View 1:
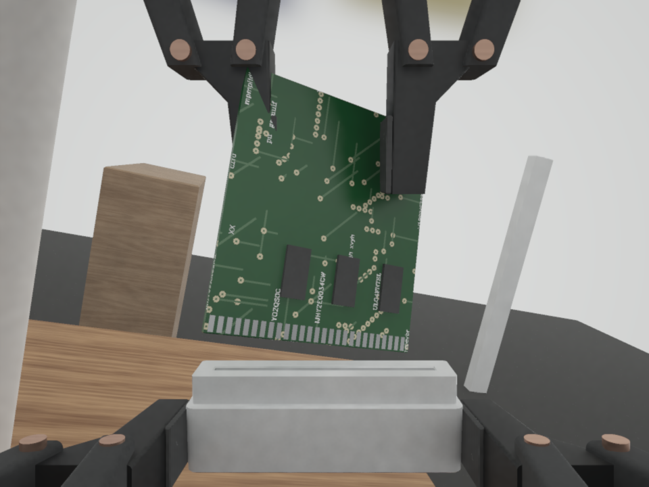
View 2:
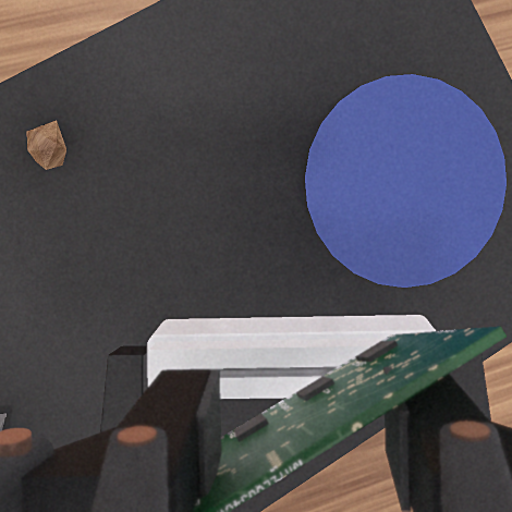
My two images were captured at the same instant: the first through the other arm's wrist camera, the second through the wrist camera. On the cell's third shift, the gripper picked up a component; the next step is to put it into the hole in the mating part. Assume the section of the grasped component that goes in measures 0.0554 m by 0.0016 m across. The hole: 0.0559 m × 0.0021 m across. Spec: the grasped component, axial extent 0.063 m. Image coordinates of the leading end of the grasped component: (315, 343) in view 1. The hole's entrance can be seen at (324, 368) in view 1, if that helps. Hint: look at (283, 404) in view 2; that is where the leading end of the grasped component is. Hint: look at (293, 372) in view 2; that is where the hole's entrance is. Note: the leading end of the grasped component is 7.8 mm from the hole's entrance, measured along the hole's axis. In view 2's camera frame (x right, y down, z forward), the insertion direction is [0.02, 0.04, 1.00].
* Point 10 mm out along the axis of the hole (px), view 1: (324, 329)
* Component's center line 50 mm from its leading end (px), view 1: (340, 149)
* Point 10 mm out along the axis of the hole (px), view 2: (293, 386)
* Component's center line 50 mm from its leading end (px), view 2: (318, 428)
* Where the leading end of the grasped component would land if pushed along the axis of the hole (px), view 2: (283, 392)
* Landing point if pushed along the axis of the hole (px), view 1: (315, 374)
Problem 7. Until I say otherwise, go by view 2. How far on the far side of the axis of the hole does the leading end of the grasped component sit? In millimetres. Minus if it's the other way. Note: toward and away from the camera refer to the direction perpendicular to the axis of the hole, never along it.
4
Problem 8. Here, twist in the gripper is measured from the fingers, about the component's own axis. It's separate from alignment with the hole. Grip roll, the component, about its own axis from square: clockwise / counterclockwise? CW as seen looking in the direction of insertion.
Counterclockwise
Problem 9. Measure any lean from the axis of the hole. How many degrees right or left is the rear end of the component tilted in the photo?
6.5° right.
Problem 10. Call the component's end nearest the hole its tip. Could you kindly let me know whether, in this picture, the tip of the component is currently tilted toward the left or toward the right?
The tip is tilted toward the left.
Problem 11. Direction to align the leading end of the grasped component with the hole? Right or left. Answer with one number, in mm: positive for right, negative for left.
2
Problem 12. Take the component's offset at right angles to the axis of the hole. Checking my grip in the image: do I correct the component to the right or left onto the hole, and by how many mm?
Right, 2 mm
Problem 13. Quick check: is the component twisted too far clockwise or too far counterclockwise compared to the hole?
counterclockwise
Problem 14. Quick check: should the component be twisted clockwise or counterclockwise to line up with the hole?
clockwise
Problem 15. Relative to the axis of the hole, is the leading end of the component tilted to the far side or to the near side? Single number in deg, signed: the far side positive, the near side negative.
14.9
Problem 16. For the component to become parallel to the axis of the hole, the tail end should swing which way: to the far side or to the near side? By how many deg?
Far side, 14.9°
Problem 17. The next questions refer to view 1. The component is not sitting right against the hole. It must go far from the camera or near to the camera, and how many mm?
Far from the camera, by 4 mm.
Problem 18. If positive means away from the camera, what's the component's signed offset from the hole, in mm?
-4 mm
